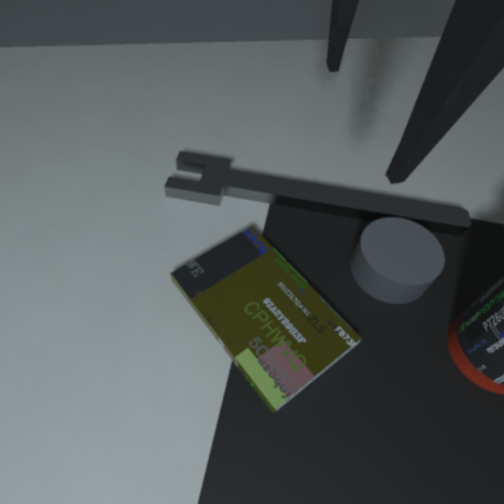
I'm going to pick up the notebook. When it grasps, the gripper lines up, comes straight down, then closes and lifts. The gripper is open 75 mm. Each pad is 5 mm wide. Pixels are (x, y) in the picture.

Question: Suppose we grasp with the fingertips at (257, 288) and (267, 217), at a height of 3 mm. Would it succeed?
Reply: No.
